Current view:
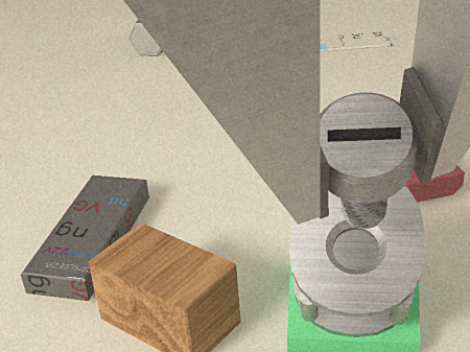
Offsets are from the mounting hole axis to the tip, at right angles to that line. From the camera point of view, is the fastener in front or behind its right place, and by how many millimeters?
Behind, 5.1 mm
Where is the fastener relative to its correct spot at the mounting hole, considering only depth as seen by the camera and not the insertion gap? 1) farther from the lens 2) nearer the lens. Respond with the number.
1
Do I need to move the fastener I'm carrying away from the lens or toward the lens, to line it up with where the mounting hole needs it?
I need to move it toward the lens.
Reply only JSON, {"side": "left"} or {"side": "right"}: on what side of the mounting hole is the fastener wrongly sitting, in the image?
{"side": "right"}
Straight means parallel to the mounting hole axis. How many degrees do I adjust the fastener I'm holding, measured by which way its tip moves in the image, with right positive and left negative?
-2°
